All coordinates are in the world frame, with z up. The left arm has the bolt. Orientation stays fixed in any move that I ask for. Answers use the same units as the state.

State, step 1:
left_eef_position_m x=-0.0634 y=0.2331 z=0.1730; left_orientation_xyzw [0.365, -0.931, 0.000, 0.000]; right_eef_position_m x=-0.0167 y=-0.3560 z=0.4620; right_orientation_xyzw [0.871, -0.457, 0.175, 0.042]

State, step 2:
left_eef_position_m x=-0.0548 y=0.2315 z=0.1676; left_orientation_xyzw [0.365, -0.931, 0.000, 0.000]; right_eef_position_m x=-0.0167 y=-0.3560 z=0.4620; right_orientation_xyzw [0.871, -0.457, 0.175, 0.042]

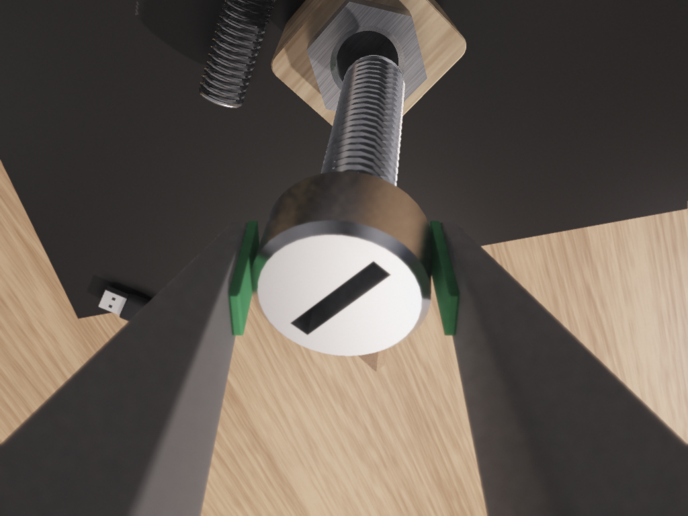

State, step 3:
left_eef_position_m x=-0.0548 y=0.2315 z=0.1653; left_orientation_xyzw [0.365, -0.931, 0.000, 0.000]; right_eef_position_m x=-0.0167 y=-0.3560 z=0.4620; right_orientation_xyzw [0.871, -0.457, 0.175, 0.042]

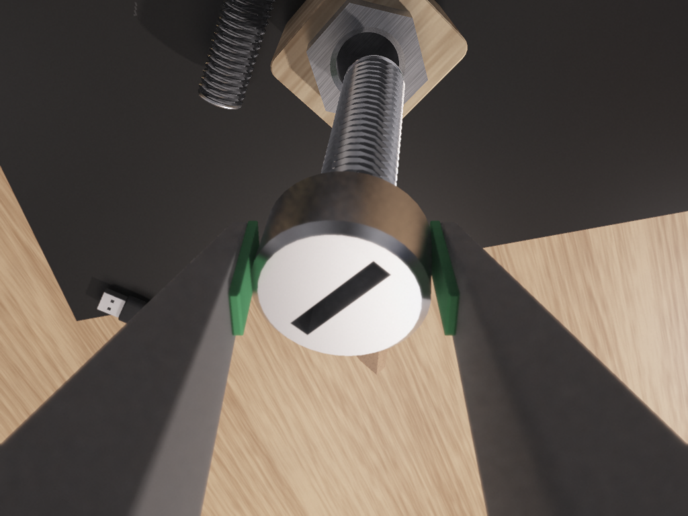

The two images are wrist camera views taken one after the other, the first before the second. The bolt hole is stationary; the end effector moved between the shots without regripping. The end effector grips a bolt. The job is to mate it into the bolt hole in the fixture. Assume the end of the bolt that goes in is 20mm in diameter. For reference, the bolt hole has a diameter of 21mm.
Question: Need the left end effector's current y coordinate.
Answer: 0.2315
